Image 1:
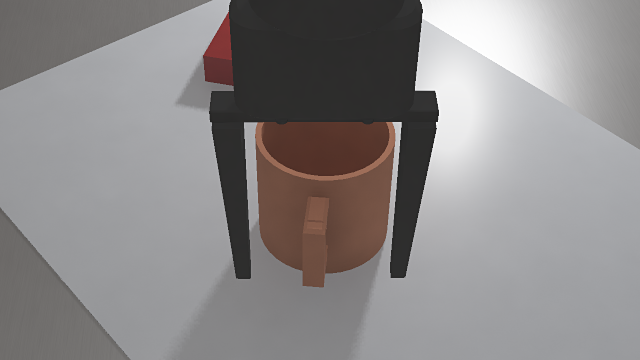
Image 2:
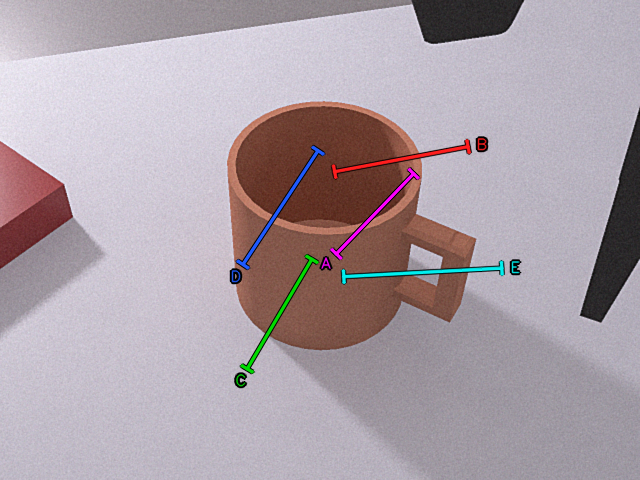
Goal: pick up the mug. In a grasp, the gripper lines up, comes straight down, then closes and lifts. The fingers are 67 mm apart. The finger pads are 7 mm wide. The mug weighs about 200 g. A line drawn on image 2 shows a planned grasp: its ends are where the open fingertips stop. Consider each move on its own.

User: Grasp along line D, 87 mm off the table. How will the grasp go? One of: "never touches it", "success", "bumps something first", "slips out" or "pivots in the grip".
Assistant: never touches it

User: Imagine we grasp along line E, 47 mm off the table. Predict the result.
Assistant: A finger hits the mug on the way in.

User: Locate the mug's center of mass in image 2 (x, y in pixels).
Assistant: (333, 240)
